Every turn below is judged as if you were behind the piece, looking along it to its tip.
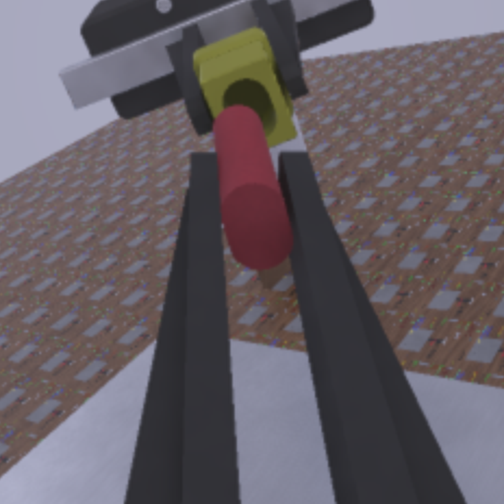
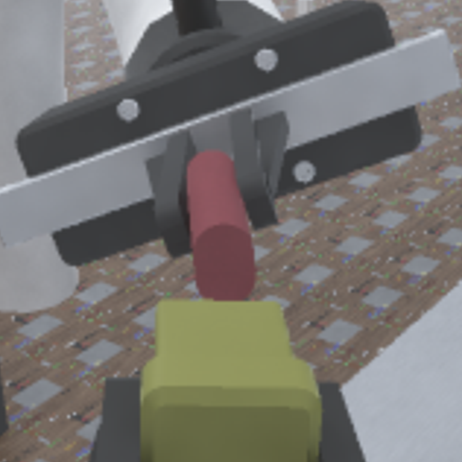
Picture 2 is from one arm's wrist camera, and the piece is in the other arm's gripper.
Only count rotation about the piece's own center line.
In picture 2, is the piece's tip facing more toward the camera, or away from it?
toward
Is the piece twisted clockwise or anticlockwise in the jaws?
anticlockwise
